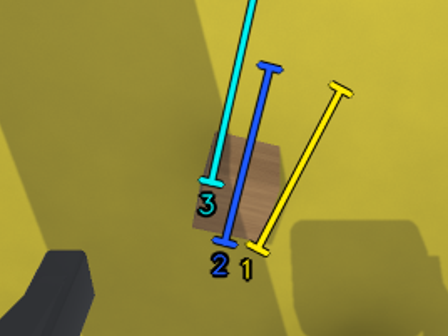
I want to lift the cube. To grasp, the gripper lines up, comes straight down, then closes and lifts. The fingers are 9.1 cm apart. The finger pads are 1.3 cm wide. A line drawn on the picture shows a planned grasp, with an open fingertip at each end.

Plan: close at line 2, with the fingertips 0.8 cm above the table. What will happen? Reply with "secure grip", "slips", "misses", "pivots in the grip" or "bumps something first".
secure grip
